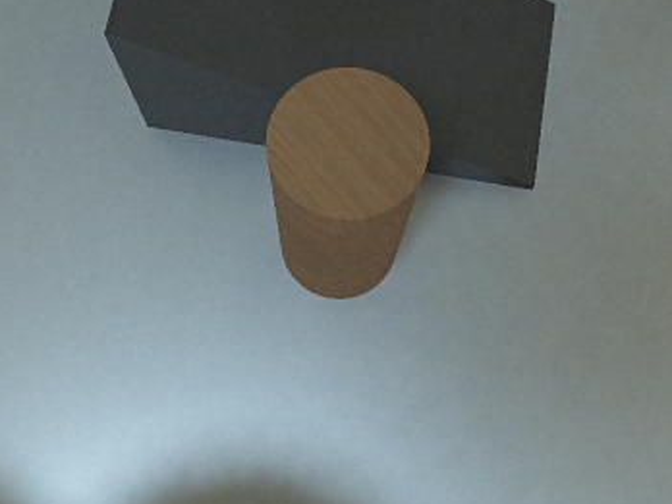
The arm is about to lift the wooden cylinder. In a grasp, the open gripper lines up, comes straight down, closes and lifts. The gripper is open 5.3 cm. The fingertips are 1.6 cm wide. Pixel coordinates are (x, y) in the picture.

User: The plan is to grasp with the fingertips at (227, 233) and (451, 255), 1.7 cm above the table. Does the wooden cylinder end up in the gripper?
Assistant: Yes.
